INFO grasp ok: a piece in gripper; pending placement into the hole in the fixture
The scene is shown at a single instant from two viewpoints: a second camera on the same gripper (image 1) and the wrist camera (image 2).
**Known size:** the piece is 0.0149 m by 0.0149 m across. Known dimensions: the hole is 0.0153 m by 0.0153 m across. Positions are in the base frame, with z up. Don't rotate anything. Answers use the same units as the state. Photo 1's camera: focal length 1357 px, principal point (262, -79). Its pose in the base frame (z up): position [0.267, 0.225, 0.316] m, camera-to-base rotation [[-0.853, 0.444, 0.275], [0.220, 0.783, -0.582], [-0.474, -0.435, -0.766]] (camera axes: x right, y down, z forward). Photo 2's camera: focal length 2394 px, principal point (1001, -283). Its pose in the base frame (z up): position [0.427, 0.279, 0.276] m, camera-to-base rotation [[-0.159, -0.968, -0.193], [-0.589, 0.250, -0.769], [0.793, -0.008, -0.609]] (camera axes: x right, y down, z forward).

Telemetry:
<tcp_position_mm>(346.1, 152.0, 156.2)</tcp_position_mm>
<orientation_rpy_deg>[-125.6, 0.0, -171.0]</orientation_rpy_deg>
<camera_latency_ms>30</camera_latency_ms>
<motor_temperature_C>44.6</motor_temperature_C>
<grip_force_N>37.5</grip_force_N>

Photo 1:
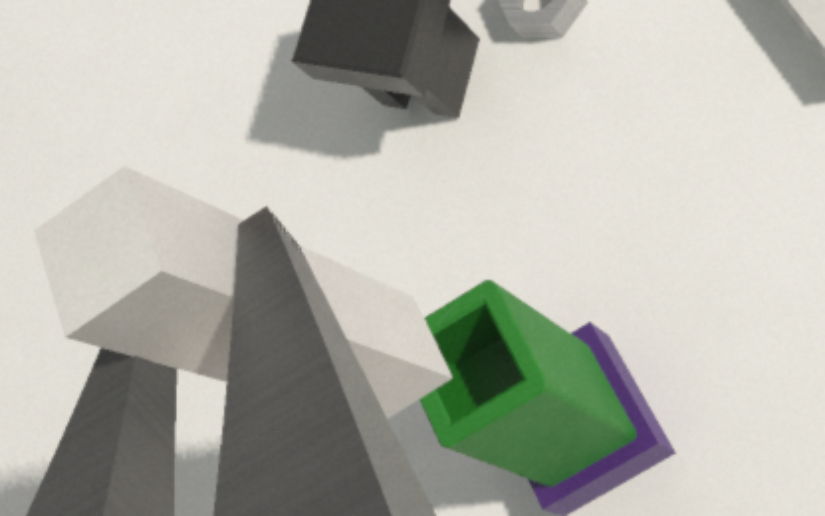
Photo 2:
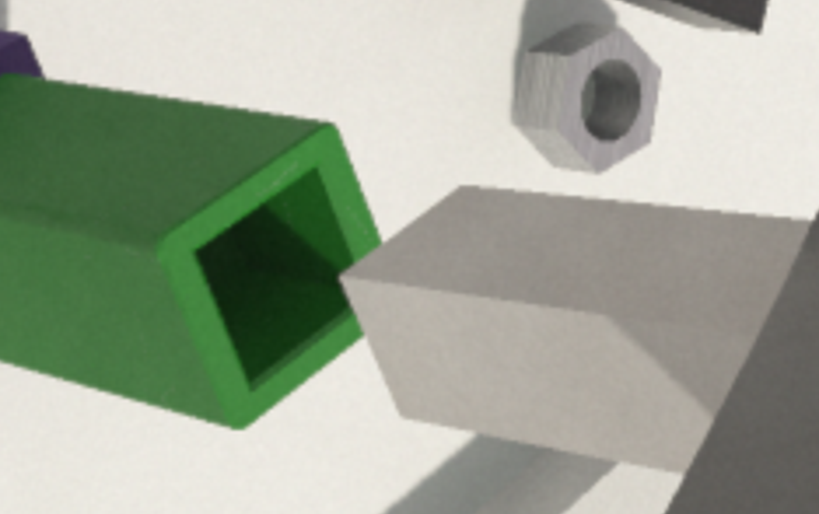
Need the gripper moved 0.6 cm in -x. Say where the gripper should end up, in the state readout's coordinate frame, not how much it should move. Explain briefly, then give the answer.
Now at (346.1, 152.0, 156.2)
Move by (-6.0, 0.0, 0.0)
x: 346.1 - 6.0 = 340.1
y: 152.0 + 0.0 = 152.0
z: 156.2 + 0.0 = 156.2
Answer: (340.1, 152.0, 156.2)
